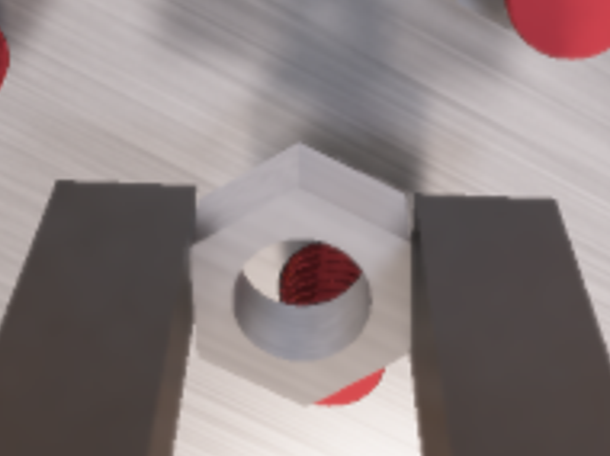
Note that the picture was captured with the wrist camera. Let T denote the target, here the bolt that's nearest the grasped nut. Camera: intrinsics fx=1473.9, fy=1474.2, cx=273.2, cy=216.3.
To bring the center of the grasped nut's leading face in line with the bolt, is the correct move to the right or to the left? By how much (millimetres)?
Right, 3.6 mm

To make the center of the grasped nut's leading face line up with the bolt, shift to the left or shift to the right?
Right

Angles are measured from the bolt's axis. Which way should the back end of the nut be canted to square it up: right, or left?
It should be canted left.

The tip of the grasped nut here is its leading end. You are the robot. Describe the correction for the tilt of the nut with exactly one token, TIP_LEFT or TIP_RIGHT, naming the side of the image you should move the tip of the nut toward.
TIP_RIGHT

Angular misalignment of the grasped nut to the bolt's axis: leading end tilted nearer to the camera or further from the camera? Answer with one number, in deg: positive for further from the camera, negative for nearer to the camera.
4.5

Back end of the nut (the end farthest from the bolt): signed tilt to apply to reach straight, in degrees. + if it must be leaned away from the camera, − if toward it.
4.5°

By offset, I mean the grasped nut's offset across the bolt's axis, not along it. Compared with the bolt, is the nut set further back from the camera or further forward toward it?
Further forward

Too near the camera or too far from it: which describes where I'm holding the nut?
Too near the camera.
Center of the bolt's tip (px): (327, 362)
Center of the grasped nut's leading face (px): (302, 249)
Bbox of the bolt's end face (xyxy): [270, 314, 385, 408]
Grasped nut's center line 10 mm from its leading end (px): (301, 300)
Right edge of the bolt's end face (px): (385, 369)
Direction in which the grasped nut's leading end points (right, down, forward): [0.03, -0.43, 0.90]
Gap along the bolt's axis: 1.1 mm
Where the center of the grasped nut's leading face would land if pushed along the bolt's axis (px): (303, 243)
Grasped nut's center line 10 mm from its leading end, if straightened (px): (295, 307)
